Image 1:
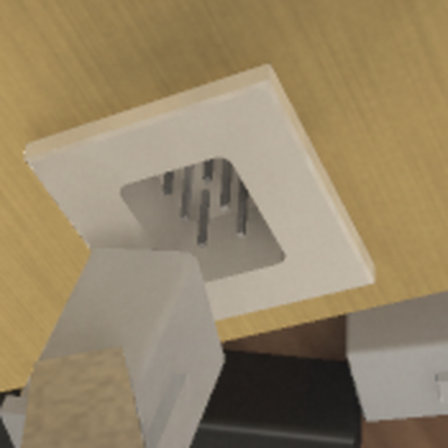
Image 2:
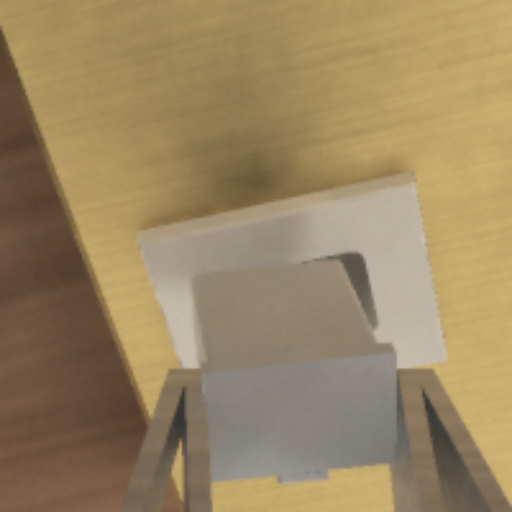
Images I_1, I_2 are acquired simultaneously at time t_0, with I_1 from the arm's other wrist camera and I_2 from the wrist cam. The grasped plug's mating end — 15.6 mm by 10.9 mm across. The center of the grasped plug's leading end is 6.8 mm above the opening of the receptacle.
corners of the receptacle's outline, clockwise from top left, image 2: (212, 280), (362, 249), (380, 330), (236, 358)
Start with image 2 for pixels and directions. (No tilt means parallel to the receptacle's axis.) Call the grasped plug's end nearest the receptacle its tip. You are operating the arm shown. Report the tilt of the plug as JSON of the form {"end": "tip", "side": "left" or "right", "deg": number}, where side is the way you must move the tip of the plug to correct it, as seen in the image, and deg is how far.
{"end": "tip", "side": "right", "deg": 6}
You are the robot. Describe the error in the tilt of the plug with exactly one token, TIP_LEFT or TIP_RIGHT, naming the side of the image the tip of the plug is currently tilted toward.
TIP_LEFT
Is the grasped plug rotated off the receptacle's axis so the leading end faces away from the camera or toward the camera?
away
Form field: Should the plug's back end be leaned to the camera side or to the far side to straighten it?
The back end should be leaned 13° to the far side.
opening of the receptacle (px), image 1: (203, 225)
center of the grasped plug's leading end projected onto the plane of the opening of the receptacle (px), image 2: (266, 273)
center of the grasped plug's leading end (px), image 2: (268, 313)
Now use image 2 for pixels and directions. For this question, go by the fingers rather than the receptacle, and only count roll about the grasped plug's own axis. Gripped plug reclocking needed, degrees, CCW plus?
-5°
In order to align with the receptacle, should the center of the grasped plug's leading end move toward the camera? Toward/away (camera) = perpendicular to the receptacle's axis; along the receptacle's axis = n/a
no
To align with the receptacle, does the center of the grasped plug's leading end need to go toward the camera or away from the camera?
away
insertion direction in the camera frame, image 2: [0.04, -0.69, 0.72]
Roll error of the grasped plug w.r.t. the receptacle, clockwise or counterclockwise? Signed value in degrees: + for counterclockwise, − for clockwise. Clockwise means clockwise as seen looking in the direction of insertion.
-11
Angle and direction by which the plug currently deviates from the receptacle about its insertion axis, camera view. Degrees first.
11° clockwise
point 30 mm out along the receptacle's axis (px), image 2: (314, 507)
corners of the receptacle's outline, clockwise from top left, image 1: (114, 187), (226, 154), (289, 261), (183, 288)
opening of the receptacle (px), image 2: (297, 305)
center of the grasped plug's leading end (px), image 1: (160, 305)
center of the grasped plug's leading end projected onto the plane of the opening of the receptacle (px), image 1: (165, 253)
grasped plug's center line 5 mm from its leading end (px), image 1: (143, 342)
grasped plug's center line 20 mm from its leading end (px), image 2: (297, 407)
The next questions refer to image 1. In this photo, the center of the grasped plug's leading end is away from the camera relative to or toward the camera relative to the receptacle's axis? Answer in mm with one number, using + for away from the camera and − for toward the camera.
+4
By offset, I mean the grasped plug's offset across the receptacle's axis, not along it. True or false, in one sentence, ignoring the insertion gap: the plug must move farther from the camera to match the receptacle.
False, it must not move farther from the camera.
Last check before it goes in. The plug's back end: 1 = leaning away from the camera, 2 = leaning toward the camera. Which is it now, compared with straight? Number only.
2
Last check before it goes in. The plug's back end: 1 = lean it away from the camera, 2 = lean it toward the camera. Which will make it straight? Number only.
1
